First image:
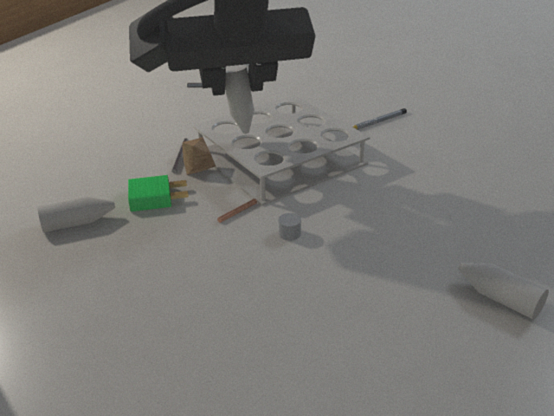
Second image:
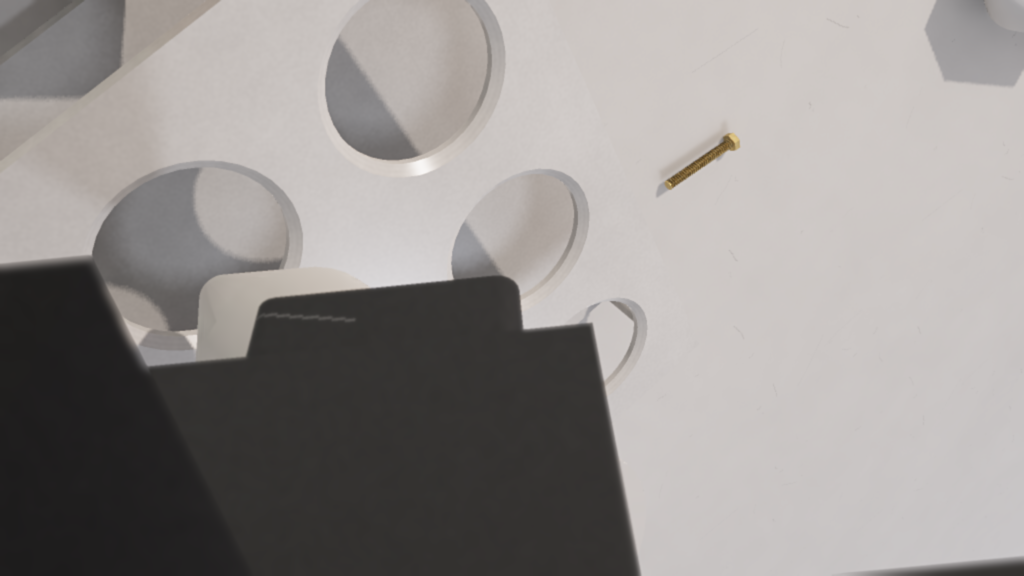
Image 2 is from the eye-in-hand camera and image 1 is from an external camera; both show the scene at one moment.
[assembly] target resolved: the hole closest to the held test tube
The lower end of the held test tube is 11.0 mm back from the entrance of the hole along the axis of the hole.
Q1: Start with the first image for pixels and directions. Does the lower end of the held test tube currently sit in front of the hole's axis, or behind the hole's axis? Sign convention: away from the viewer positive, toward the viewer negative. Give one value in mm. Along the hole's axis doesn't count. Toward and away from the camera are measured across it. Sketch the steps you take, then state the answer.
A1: The first image: tip at [246, 132], hole at [246, 141]
The second image: tip at [221, 295], hole at [199, 260]
Let g be the gap along the axis, d the offset away from the first image's camera, and s the offset to the right in the first image
s ≈ -0.3 mm
In the first image it looks 9.8 mm out along the axis: 0.89 g + 0.46 d = 9.8
In the second image it looks 0.2 mm across the axis (right is positive): 0.96 d - 0.28 s = 0.2
Solving: g = 10.9 mm, d = 0.1 mm
=> 0.1
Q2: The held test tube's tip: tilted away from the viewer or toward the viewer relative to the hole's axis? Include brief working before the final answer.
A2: If it were straight, the held test tube would be seen about 63° from end-on
It's seen about 70° from end-on
Its back end leans 70 - 63 = 7° away from the viewer, so its tip points toward the viewer
=> Toward
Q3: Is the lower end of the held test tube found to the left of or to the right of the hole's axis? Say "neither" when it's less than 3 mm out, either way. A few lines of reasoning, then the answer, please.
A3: Tip at [246, 132], hole at [246, 141]
Gap along the axis ≈ 11.0 mm
Pushed straight in, it lands at [246, 141]
Its miss has a component of 0.3 px to the left
Scale that way ≈ 0.92 px/mm
Offset = 0.3 / 0.92 = 0.3 mm
=> neither
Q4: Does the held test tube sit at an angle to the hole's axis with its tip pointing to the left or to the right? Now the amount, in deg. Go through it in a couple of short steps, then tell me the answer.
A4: Tip at [246, 132]
50 mm back along its center line: [237, 87]
If it were straight, that would be at [244, 89]
The difference has a component of 6.4 px to the left
At about 0.97 px/mm, that's 6.4 / 0.97 = 6.6 mm
Its back end leans asin(6.6 / 50) = 8° that way, so its tip points to the right
=> 8° right
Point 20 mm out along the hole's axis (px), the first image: [246, 125]
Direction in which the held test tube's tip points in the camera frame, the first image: [0.16, 0.88, 0.45]
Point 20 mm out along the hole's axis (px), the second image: [241, 331]
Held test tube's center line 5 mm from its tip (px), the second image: [236, 308]
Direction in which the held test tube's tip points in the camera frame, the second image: [-0.64, -0.36, 0.68]
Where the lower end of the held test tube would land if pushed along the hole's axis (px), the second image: [199, 258]
